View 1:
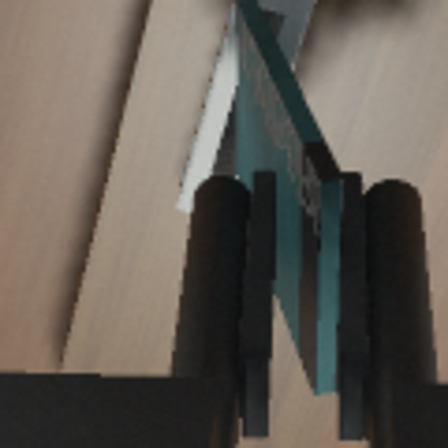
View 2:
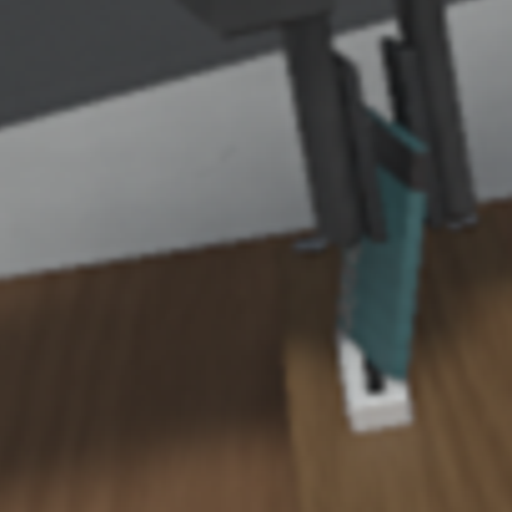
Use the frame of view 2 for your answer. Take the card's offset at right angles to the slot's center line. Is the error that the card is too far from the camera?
Yes
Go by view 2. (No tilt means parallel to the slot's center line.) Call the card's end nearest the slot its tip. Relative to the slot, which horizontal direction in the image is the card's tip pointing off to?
Left
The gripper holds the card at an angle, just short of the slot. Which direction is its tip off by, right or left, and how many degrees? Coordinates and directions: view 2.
Left, 15 degrees
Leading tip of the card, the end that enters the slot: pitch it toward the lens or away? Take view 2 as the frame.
Away
